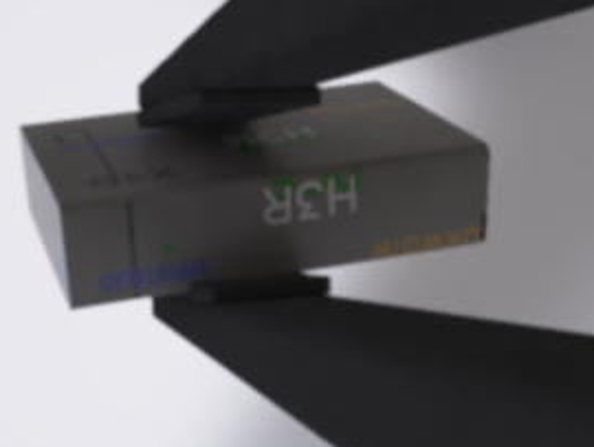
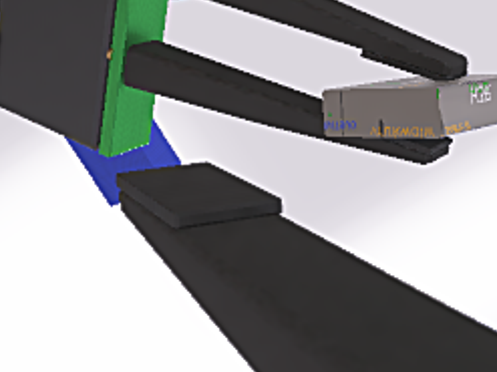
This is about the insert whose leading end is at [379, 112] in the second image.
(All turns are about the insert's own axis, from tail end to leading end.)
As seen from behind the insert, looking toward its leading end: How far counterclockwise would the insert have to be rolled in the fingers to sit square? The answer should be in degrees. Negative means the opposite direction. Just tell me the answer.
19

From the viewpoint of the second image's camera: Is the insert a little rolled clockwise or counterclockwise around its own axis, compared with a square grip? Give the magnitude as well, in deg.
19° counterclockwise

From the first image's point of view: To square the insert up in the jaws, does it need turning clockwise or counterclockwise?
Counterclockwise

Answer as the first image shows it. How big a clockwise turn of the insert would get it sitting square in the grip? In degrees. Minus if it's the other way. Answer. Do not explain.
-19
